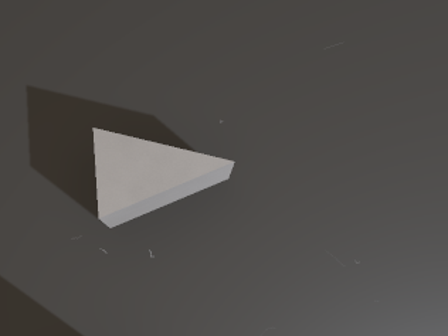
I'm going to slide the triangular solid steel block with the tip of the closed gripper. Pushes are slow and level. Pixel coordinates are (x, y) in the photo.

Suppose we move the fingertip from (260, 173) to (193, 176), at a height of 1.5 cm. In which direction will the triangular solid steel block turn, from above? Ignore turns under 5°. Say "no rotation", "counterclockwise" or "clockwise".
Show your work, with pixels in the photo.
In the photo, it goes mostly left.
The center of mass is at (145, 177).
The push's line passes through the center of mass.
Pushing left, through the center of mass, slides it with almost no turn.
Answer: no rotation
